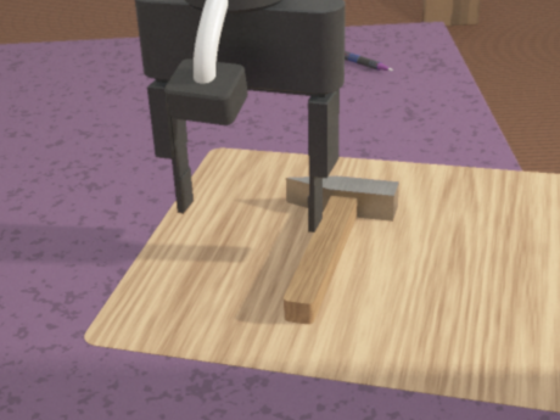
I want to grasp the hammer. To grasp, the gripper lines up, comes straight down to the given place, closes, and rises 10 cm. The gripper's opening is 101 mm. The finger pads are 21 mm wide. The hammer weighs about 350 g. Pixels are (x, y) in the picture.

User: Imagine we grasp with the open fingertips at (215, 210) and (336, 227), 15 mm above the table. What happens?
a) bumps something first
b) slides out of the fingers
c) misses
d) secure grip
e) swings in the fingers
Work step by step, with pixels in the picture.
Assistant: Way in: a finger hits the hammer at (334, 231).
Answer: a
